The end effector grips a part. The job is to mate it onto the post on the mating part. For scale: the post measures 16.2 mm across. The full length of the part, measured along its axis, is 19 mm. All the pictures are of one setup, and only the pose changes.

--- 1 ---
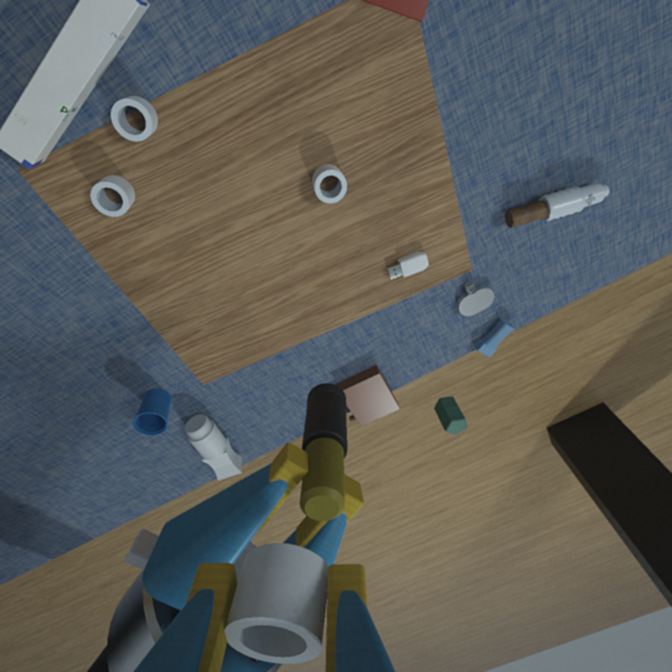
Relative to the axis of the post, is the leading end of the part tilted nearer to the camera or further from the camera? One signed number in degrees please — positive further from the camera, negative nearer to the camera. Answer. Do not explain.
-8
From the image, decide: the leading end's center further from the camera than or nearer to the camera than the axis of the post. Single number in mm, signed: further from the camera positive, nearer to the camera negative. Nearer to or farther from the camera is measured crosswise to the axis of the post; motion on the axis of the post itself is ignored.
-3.2
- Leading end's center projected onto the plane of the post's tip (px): (295, 499)

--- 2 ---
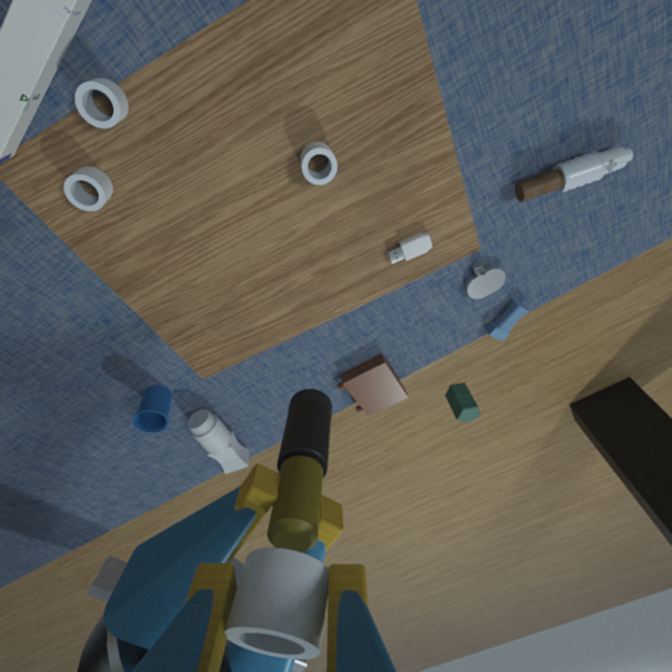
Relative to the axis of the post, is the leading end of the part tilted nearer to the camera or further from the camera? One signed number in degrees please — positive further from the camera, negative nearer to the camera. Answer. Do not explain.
-14
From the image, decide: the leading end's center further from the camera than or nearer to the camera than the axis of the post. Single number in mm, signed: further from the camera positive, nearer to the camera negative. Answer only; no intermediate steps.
-1.7
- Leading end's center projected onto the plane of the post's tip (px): (292, 538)

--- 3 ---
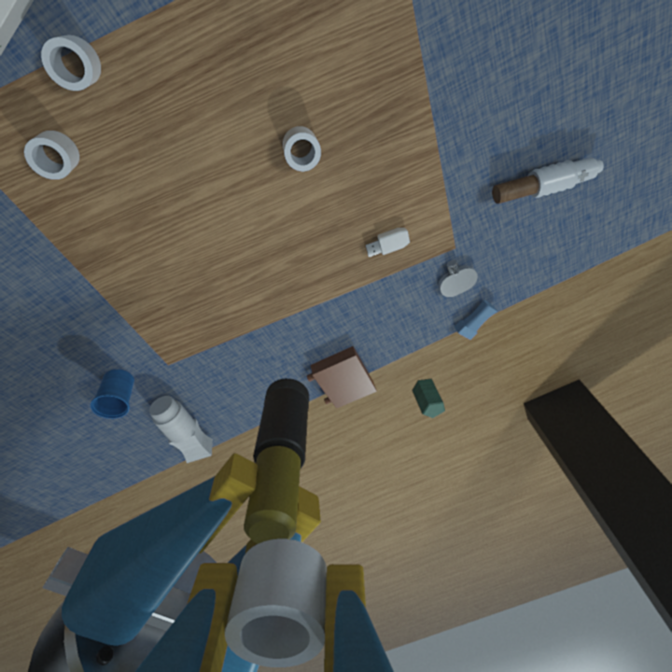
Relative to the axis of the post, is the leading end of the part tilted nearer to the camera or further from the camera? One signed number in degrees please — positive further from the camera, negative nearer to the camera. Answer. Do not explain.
4
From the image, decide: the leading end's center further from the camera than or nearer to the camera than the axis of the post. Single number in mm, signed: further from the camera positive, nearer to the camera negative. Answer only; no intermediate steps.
3.5
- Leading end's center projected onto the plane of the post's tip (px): (286, 542)

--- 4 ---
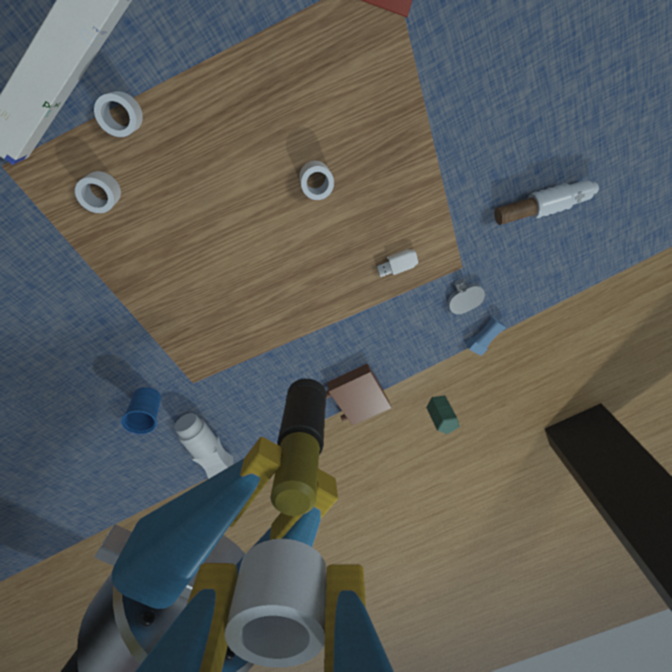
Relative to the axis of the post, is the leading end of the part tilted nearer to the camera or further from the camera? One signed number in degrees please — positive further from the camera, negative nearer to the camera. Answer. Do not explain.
0
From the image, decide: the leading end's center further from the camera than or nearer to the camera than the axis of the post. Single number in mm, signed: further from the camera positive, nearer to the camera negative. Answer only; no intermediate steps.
0.0
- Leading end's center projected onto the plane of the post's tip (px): (292, 502)

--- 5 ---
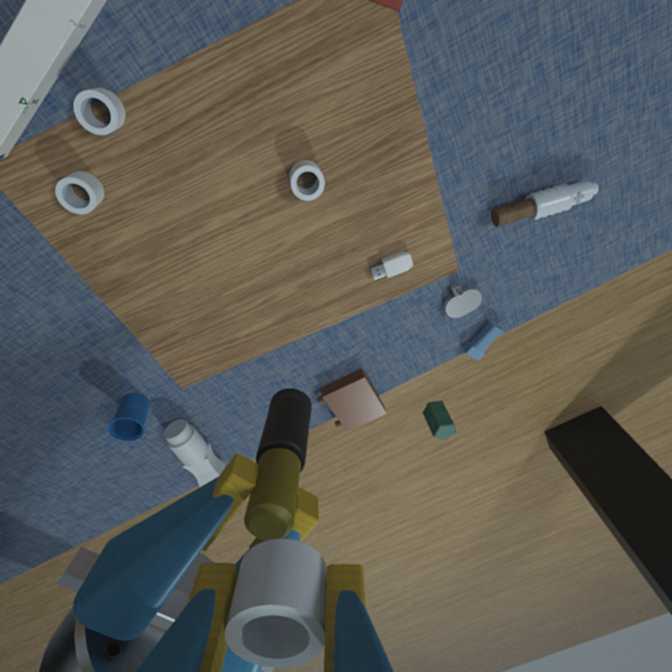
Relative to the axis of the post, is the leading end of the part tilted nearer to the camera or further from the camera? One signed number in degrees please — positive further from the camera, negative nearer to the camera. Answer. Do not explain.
0
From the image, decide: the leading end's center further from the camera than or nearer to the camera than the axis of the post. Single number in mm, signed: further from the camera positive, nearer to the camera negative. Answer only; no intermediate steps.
0.2
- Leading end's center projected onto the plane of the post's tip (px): (289, 530)

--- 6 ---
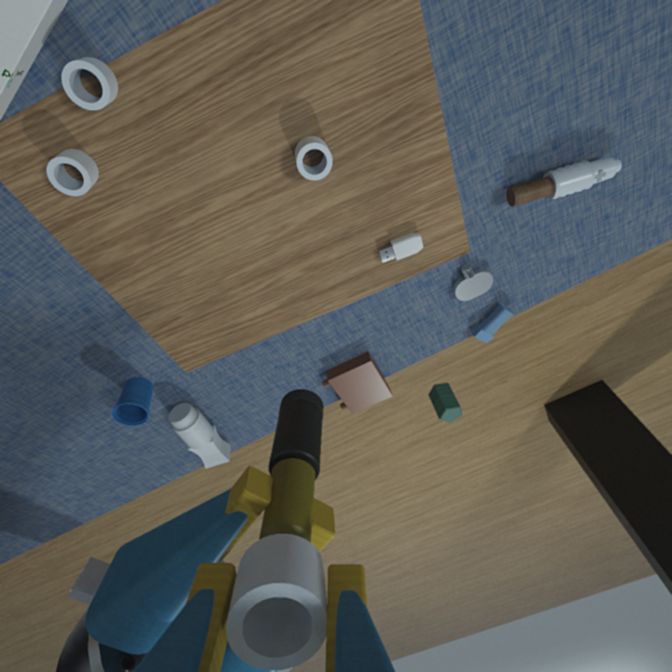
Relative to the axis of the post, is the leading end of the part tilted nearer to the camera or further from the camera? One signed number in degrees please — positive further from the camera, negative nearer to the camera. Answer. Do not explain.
18
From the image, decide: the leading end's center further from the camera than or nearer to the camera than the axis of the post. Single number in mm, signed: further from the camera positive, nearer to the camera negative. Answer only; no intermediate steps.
0.2
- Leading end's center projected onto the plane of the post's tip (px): (284, 547)

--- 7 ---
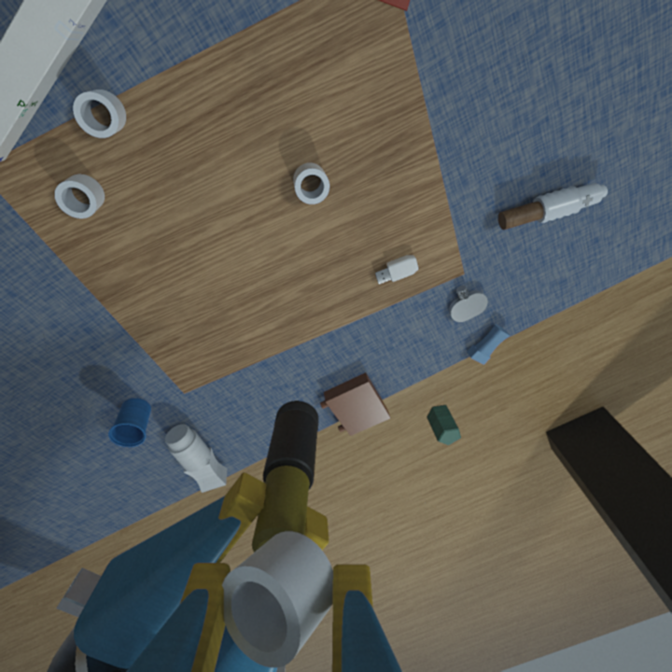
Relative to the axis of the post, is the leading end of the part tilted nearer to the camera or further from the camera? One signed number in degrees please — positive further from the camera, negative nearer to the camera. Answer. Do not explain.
16
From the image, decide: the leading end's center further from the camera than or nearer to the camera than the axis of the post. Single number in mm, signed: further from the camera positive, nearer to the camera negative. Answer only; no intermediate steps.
-1.2
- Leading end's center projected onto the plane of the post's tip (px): (300, 551)
